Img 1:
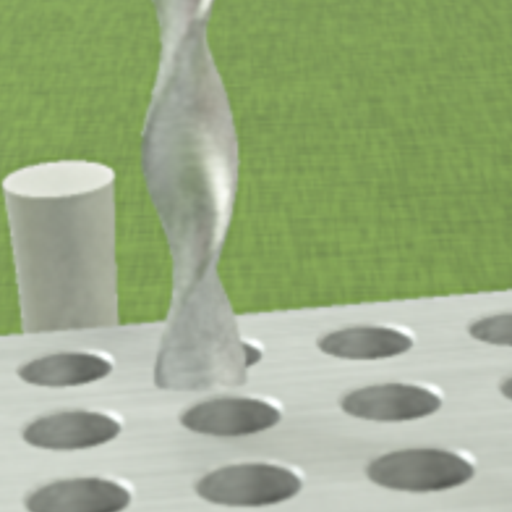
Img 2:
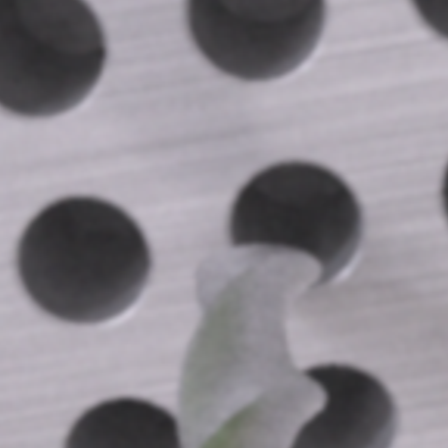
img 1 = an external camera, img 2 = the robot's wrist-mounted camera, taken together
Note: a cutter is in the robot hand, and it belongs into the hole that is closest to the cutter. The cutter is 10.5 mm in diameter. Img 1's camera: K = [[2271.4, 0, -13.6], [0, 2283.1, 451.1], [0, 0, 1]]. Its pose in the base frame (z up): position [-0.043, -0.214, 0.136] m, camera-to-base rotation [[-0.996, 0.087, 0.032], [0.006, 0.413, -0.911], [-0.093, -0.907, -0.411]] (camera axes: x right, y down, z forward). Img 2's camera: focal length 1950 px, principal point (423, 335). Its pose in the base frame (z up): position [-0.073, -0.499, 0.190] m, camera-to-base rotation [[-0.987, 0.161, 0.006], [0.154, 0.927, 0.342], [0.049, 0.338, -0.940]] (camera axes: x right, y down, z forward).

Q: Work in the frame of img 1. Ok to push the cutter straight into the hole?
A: No. Tilt the cutter's rear end 2° farther from the camera, pivoting on its leading end. Move the cutter 3.2 mm right and 2.0 mm farther from the camera. Then push it straight in.
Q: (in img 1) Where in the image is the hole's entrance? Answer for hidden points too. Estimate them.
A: (231, 413)
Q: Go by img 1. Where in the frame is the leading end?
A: (200, 382)
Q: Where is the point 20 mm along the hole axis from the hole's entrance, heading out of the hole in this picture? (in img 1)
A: (222, 248)
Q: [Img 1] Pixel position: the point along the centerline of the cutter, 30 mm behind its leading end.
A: (187, 128)
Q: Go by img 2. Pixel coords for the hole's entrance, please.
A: (295, 228)
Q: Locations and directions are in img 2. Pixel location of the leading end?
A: (258, 271)
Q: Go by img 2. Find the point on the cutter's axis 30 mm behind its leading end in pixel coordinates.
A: (250, 421)
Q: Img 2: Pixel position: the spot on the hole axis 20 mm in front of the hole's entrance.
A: (292, 304)
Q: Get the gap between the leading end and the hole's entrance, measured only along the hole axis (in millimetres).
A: 4.9 mm
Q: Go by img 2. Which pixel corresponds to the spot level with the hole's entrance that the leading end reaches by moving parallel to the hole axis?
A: (260, 253)
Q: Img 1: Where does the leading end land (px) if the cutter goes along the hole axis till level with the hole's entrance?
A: (202, 422)
